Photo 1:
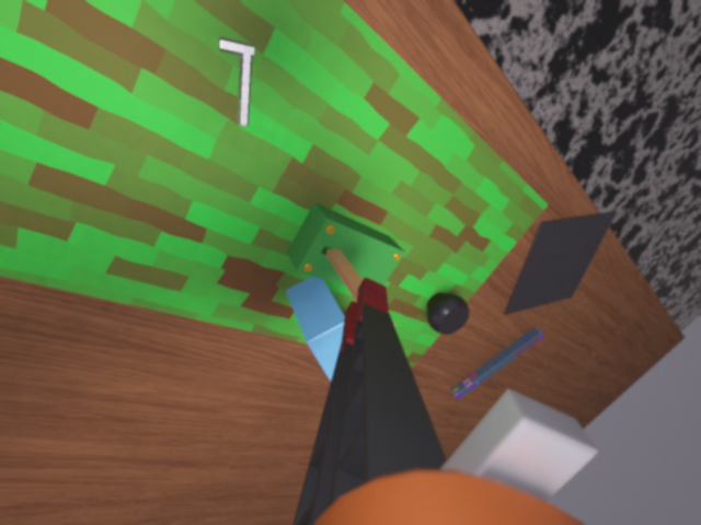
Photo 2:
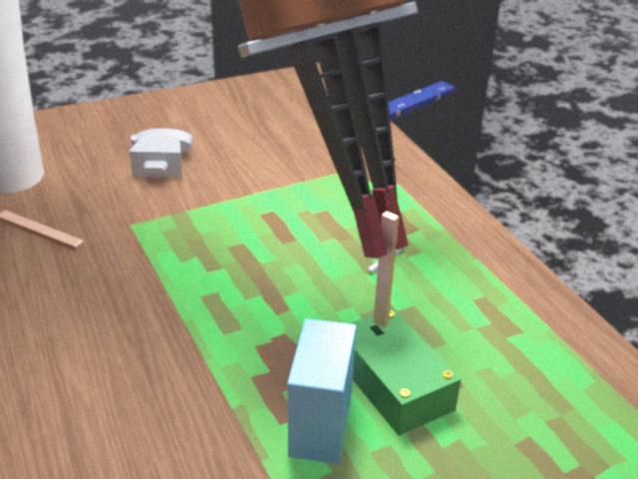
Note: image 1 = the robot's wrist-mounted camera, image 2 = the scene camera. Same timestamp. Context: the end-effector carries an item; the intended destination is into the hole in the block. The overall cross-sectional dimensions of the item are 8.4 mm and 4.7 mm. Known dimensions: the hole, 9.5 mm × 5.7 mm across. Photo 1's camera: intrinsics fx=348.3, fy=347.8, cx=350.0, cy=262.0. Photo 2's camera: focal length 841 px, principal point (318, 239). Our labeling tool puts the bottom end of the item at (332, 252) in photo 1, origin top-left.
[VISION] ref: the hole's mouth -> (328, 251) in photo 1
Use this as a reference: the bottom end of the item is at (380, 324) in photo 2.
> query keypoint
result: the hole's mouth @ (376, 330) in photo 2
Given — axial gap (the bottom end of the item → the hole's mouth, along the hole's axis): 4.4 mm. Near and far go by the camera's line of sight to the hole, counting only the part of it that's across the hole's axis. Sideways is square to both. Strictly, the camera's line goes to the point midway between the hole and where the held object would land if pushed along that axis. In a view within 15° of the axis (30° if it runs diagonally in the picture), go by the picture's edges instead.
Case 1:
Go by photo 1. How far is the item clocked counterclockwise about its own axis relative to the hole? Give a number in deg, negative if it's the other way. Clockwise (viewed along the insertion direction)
23
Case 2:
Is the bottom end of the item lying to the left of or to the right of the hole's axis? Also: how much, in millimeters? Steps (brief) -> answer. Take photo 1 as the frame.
Tip at (332, 252), hole at (328, 251)
Gap along the axis ≈ 4.4 mm
Pushed straight in, it lands at (330, 248)
Its miss has a component of 3.2 px right
Scale that way ≈ 1.52 px/mm
Offset = 3.2 / 1.52 = 2.1 mm
=> Right, 2.1 mm
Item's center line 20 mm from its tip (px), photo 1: (343, 267)
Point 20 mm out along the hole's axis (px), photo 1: (339, 267)
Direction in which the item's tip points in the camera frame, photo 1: [-0.37, -0.49, 0.79]
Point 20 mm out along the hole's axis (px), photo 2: (379, 305)
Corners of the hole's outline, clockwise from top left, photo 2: (368, 327), (376, 324), (385, 333), (377, 336)
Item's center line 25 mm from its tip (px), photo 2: (383, 291)
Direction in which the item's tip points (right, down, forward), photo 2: [-0.03, 0.83, 0.56]
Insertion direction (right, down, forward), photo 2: [-0.02, 0.81, 0.59]
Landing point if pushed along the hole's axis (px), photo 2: (380, 329)
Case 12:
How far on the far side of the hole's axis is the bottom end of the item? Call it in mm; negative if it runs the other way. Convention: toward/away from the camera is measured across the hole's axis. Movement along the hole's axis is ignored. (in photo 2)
1.2
